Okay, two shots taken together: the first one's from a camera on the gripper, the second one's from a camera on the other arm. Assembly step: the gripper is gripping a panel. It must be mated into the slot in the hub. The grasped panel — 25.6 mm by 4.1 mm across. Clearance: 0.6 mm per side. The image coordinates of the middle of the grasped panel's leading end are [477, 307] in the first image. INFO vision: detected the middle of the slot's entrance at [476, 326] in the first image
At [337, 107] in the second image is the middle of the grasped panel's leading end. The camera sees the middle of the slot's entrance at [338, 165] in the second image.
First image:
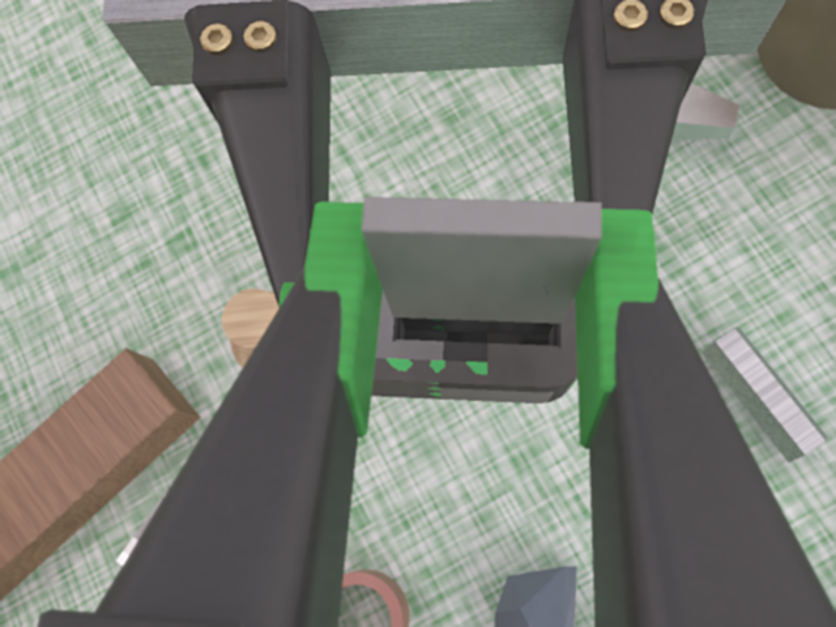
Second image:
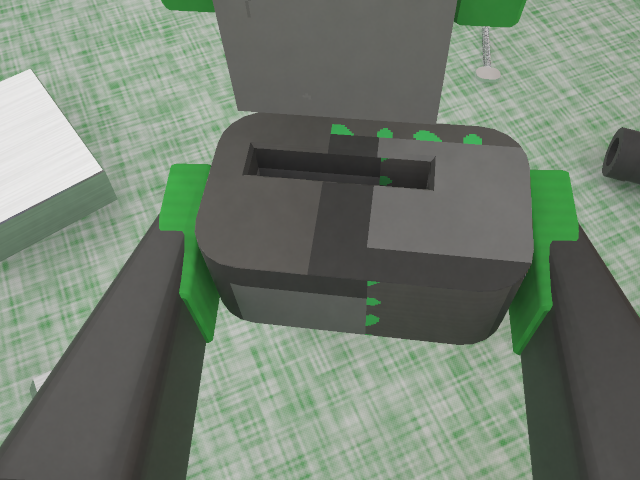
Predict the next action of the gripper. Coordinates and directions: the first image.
It's lined up and straight, so push it straight in.
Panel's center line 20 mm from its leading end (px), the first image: [478, 266]
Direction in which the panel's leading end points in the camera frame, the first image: [0.06, 0.25, 0.97]
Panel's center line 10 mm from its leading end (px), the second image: [335, 45]
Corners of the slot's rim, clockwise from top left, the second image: [253, 145], [431, 158], [429, 187], [246, 172]
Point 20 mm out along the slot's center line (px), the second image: [335, 60]
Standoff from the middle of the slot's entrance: 12 mm
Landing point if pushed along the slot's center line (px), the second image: [338, 165]
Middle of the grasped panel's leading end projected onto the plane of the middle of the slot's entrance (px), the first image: [476, 326]
